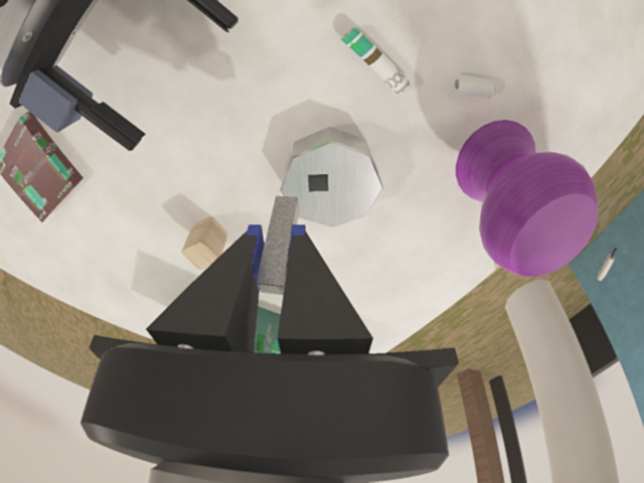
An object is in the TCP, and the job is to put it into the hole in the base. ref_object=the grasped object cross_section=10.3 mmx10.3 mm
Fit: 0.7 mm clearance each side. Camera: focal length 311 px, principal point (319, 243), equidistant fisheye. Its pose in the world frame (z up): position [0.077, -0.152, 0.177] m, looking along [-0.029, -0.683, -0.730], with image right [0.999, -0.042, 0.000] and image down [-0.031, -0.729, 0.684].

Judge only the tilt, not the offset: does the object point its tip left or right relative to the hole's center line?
Right
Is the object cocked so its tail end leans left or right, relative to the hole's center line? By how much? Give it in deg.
Left, 5°
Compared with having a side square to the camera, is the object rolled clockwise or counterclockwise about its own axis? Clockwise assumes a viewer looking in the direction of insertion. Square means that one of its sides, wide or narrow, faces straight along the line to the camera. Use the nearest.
Counterclockwise
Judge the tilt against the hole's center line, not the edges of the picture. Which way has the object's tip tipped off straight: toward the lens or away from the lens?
Toward the lens, by 18°.
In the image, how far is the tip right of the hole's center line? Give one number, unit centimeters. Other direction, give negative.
-1.49
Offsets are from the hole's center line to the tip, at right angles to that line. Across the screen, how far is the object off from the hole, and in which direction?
14.9 mm to the left
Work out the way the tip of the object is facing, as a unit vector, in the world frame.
[0.12, 0.30, -0.95]
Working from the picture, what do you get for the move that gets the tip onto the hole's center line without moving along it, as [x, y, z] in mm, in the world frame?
[13.3, -13.9, 0.0]
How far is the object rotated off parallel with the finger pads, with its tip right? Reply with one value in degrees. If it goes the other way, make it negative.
6
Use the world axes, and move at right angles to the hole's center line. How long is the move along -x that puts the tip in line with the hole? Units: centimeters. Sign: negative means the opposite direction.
-1.33
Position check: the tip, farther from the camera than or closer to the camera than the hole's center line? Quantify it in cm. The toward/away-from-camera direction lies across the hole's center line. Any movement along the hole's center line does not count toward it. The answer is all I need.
Closer, 1.22 cm
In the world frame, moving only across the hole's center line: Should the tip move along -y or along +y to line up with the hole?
-y
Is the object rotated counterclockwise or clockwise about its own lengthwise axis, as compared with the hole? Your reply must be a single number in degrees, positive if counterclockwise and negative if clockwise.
-2
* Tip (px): (288, 202)
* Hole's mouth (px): (318, 183)
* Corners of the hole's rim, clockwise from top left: (307, 174), (327, 174), (328, 191), (308, 191)
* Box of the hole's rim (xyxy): [307, 174, 328, 191]
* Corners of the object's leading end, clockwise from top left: (275, 195), (298, 196), (299, 210), (278, 208)
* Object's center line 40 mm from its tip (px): (272, 283)
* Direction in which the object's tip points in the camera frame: [0.11, -0.87, 0.48]
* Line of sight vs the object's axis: 55°
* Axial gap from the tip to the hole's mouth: 3.84 cm
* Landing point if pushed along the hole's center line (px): (293, 163)
